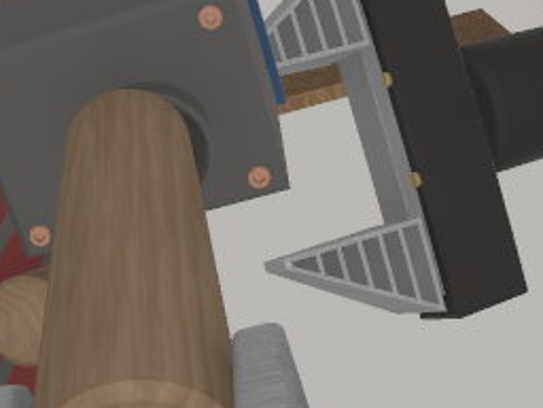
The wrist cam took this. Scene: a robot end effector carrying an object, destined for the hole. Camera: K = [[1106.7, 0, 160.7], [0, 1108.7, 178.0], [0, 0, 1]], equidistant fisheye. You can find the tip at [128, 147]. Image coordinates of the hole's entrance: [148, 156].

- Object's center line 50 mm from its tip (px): [132, 253]
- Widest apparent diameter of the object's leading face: 109 px
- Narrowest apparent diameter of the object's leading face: 103 px
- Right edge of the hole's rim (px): [208, 166]
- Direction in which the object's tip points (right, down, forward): [-0.04, -0.34, 0.94]
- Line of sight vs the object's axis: 19 degrees
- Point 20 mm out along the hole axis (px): [143, 198]
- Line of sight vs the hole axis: 23 degrees
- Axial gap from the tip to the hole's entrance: 9 mm
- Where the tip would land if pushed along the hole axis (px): [131, 131]
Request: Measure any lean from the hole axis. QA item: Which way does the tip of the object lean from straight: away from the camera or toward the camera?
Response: The tip leans 4° away from the camera.
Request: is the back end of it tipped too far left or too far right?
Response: right
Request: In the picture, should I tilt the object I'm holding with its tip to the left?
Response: No
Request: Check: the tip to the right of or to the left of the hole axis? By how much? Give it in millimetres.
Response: Left, 4 mm
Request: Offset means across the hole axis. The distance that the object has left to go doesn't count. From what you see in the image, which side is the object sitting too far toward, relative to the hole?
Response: The left
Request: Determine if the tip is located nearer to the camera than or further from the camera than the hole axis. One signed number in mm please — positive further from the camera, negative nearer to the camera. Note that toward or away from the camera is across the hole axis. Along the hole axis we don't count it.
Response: -5
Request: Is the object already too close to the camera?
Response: Yes
